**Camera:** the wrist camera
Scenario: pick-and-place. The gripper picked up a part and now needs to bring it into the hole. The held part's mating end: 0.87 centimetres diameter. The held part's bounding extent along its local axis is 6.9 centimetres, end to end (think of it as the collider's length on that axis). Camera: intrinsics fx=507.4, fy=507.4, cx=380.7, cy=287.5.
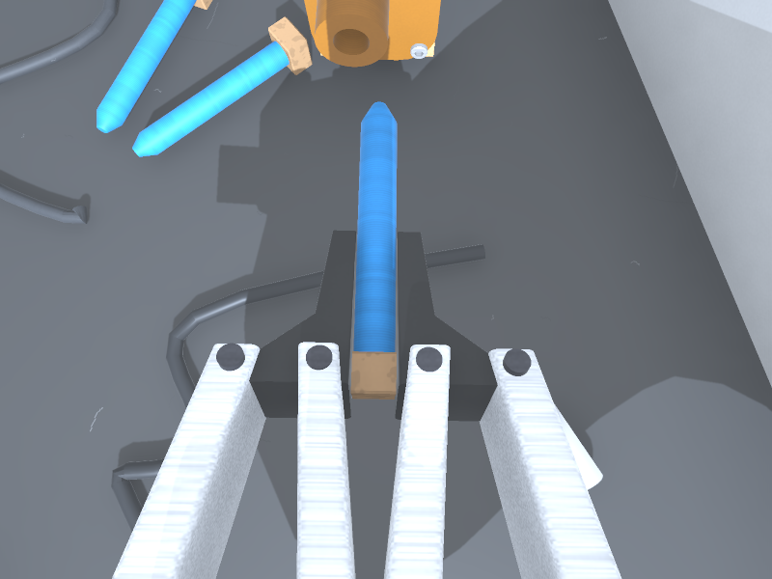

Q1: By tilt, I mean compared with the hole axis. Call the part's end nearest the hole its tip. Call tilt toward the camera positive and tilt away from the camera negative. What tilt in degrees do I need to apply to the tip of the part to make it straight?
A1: +3.4°

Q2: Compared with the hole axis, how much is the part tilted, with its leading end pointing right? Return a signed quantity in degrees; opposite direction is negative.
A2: -0.8

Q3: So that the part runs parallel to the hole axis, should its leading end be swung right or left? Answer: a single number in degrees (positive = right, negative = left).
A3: 0.8

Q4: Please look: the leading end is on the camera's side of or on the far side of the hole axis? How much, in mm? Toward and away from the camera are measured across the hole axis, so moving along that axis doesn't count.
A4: 3.2 mm to the far side

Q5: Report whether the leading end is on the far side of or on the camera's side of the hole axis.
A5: far side
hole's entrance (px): [351, 42]
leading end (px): [379, 106]
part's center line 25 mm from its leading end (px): [377, 199]
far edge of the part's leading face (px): [379, 111]
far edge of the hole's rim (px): [351, 55]
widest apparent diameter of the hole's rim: 37 px
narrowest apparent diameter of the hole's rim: 26 px
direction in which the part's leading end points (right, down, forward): [0.02, -0.95, 0.30]
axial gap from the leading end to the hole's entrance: 14.9 mm
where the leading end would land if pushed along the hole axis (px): [381, 53]
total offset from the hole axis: 8.2 mm
